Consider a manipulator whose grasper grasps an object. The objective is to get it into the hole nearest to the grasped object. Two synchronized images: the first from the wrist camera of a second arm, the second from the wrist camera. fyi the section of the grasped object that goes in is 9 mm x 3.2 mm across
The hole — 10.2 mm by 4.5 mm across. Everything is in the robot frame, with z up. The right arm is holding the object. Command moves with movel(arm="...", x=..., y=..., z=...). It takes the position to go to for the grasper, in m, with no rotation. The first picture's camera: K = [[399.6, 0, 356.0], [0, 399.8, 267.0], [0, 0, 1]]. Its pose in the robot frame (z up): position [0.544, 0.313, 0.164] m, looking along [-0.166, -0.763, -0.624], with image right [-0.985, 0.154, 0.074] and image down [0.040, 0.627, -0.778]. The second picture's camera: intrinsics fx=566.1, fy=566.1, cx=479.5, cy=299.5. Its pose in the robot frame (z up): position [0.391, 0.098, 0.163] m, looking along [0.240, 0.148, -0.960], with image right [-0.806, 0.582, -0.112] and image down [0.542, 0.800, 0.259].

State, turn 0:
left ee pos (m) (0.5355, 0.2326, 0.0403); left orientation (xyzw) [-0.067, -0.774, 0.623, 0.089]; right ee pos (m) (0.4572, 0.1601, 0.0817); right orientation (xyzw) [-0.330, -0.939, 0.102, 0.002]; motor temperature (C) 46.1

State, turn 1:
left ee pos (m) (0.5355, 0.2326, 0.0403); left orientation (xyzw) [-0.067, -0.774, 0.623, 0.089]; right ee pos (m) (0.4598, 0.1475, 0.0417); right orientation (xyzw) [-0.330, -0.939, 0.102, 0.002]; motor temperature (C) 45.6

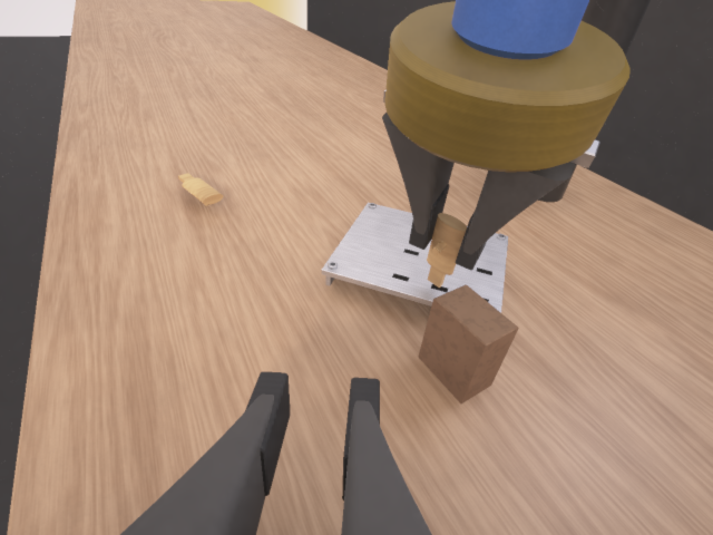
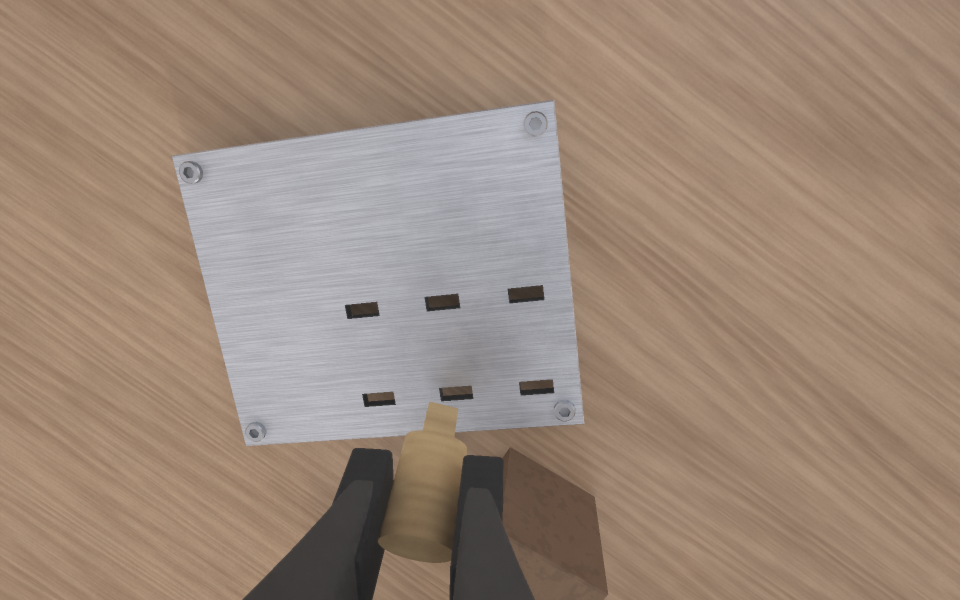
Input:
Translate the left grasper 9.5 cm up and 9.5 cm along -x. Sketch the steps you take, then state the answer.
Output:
Now at (0.5355, 0.2326, 0.0403)
Move by (-0.0950, 0.0000, 0.0950)
x: 0.5355 - 0.0950 = 0.4405
y: 0.2326 + 0.0000 = 0.2326
z: 0.0403 + 0.0950 = 0.1353
Answer: movel(arm="left", x=0.4405, y=0.2326, z=0.1353)
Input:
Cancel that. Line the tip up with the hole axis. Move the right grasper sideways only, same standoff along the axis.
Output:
movel(arm="right", x=0.4555, y=0.1472, z=0.0417)
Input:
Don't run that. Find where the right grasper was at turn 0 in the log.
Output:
(0.4572, 0.1601, 0.0817)
